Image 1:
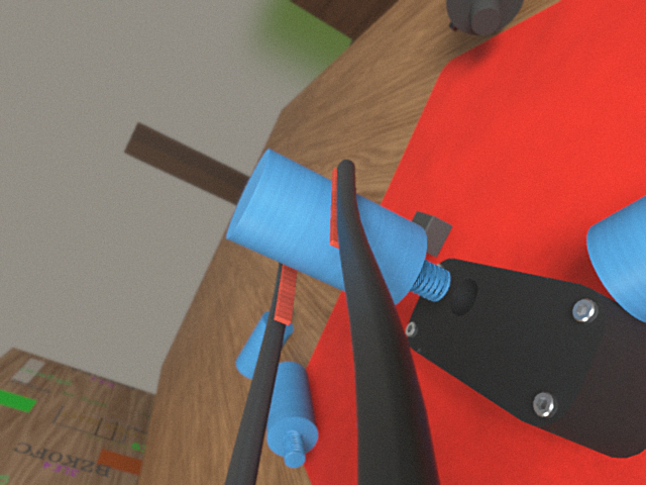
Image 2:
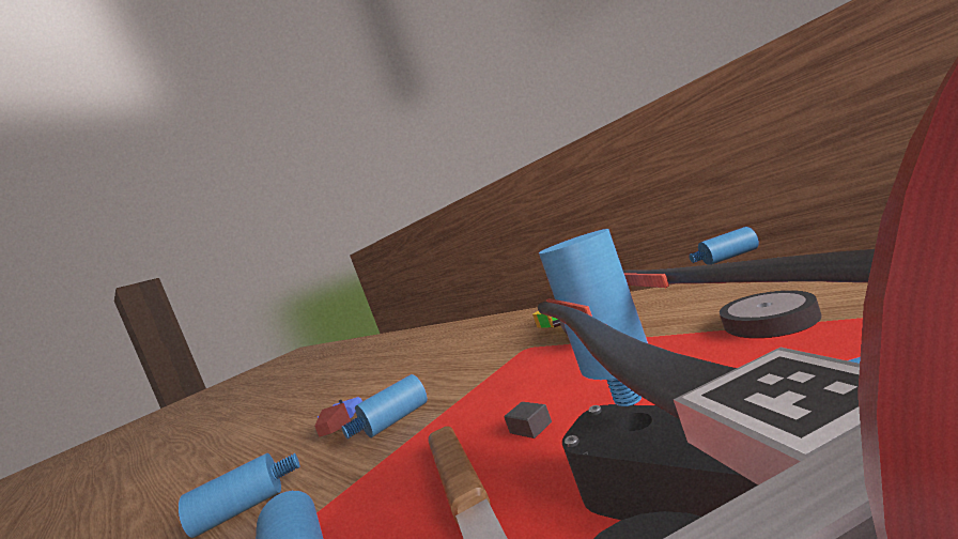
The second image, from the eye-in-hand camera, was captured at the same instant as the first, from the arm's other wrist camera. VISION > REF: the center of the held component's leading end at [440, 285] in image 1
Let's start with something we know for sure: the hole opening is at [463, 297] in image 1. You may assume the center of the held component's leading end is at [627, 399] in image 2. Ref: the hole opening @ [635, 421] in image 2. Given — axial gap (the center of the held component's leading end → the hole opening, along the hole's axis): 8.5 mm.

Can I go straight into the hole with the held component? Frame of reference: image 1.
Yes. It's lined up and straight, so guide it straight in.
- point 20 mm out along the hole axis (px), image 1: [406, 269]
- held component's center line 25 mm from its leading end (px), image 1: [365, 250]
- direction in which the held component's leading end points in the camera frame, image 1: [0.87, 0.41, 0.28]
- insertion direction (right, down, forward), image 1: [0.87, 0.41, 0.28]
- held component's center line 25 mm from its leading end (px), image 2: [605, 334]
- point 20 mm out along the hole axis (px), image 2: [617, 369]
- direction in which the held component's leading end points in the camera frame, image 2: [0.34, 0.94, 0.07]
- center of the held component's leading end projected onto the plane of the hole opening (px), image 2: [635, 421]
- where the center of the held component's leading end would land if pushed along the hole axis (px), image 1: [463, 297]
